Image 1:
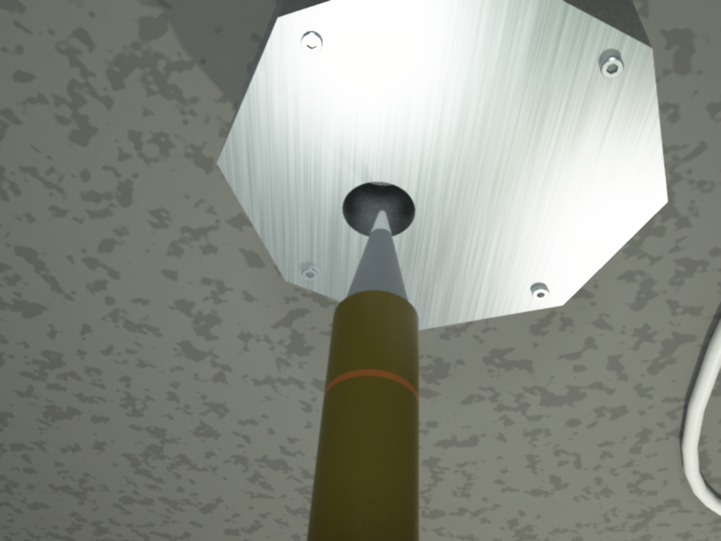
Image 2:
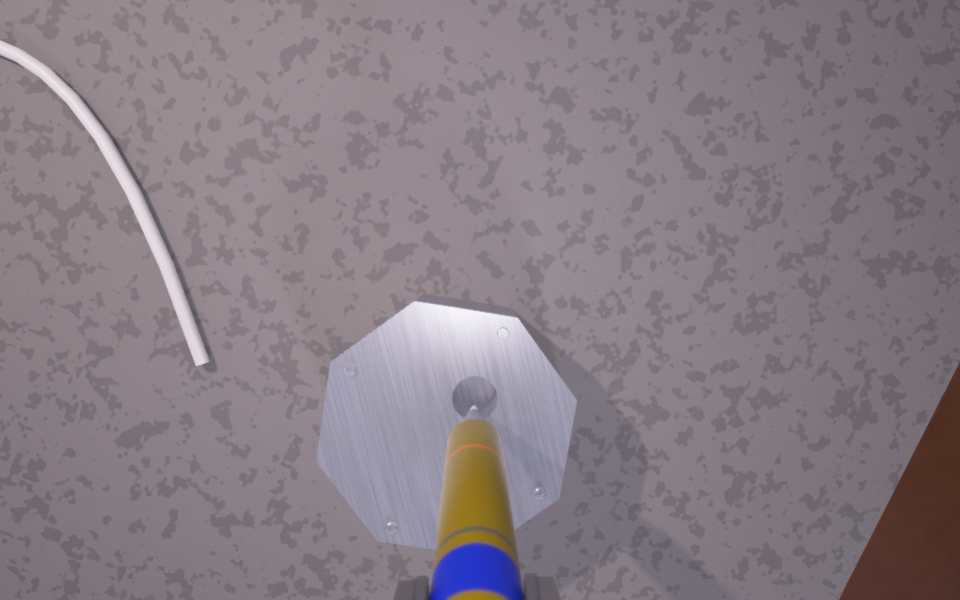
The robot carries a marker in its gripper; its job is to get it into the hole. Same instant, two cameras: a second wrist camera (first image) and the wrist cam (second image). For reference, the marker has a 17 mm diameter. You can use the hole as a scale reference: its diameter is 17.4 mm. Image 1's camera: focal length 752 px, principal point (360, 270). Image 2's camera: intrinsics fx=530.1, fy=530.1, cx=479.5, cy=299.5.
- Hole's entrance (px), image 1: (378, 210)
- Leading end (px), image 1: (382, 213)
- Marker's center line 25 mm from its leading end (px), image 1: (378, 286)
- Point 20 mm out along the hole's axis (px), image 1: (373, 269)
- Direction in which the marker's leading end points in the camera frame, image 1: [0.06, -0.66, 0.75]
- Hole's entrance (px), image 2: (474, 398)
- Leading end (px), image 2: (474, 407)
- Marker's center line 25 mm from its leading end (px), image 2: (474, 432)
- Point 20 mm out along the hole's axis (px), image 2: (475, 414)
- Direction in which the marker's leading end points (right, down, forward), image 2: [-0.02, -0.13, 0.99]
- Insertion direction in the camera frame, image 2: [-0.02, -0.08, 1.00]
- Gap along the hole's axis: 3.7 mm
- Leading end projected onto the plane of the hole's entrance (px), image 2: (474, 404)
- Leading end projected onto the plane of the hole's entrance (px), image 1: (383, 203)
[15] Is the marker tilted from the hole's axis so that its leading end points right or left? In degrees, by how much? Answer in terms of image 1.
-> 1 deg left
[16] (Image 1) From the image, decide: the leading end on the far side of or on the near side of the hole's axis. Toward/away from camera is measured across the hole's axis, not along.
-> Near side
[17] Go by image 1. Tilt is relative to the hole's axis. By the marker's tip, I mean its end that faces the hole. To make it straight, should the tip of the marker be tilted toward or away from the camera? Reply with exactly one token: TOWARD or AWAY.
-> TOWARD
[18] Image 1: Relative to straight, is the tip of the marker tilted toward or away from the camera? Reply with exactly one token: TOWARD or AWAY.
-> AWAY
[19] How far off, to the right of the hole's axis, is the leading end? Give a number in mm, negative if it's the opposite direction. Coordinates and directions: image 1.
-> +0.9
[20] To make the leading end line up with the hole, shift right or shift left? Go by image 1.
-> Left
